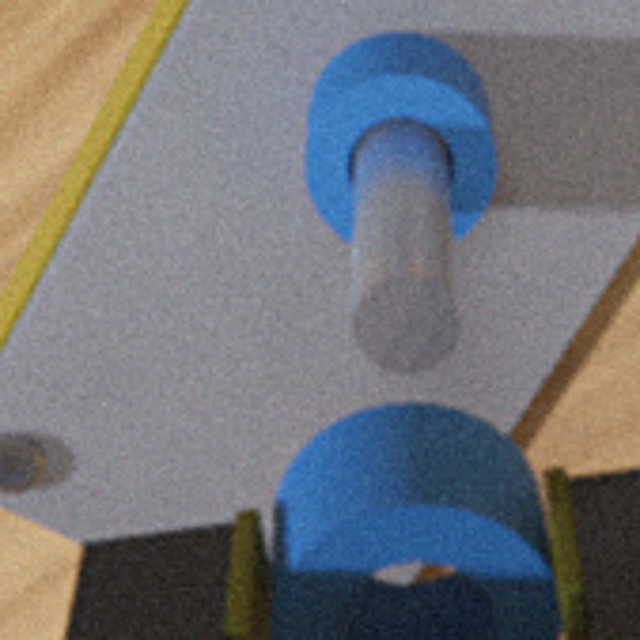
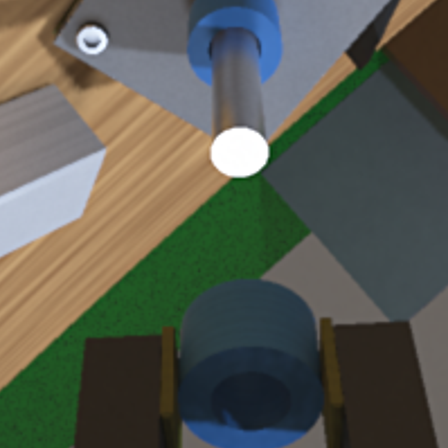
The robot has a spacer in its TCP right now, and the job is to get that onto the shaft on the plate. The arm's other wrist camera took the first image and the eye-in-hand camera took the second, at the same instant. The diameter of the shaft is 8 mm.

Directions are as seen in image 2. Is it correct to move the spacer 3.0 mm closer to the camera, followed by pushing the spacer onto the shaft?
No. Tilt the spacer's rear end 2 degrees farther from the camera, pivoting on its leading end. Then make that move, and guide it straight on.
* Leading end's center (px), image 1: [408, 519]
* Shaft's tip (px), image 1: [406, 325]
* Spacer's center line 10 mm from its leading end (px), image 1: [415, 608]
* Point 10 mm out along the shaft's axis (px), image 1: [408, 383]
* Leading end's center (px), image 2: [248, 331]
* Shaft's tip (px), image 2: [239, 152]
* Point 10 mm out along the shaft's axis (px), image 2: [241, 191]
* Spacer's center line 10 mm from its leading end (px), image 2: [250, 387]
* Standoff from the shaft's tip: 35.6 mm
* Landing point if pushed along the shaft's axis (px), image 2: [240, 169]
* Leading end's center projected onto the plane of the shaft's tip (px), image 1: [401, 288]
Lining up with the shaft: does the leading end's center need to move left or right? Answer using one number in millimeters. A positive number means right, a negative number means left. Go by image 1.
0.3
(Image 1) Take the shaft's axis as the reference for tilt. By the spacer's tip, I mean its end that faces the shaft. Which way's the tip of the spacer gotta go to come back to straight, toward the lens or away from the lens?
Away
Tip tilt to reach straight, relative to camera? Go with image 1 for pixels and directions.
2° away from the camera.
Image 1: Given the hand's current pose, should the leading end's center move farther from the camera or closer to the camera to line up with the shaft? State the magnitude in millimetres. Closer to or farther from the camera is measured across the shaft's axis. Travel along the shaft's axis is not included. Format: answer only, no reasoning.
3.0 mm farther
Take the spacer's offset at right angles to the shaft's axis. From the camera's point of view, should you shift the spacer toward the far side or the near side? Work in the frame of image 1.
The far side
